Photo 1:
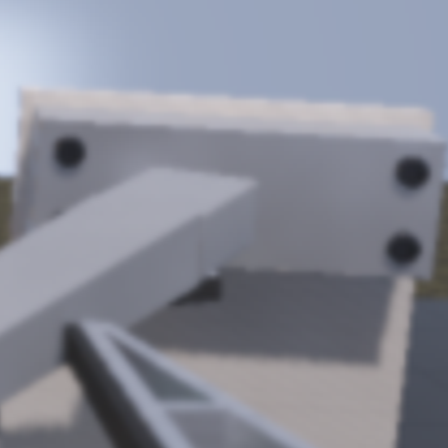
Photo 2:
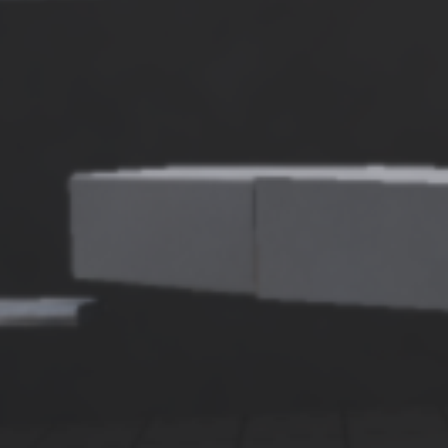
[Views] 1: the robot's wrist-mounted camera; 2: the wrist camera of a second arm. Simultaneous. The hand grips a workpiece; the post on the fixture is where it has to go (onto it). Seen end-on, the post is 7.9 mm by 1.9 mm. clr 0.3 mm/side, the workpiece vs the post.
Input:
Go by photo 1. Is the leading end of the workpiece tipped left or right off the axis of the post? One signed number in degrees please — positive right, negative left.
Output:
28
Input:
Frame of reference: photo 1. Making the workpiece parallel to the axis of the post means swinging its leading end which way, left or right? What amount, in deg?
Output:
Left, 28°
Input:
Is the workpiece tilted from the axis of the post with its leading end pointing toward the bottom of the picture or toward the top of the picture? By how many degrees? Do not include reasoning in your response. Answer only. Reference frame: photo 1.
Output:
Up, 1°
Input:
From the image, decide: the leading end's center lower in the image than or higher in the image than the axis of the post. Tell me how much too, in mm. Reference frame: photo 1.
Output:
Higher, 8.5 mm
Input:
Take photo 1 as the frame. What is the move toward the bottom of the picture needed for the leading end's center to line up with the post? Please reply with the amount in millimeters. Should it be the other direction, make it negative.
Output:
8.5
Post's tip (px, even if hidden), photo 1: x=197, y=253
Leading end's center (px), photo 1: x=202, y=204
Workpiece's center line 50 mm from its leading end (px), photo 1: x=55, y=293
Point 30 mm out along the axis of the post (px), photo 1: x=237, y=312
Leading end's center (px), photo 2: x=133, y=220
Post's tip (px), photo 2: x=91, y=310
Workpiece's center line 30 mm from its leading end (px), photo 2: x=384, y=232
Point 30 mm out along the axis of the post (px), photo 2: x=401, y=302
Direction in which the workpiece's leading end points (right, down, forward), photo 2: [-0.72, -0.02, 0.69]
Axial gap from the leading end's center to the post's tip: 5.0 mm
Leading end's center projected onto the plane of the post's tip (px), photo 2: x=83, y=222
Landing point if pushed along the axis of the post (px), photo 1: x=196, y=197
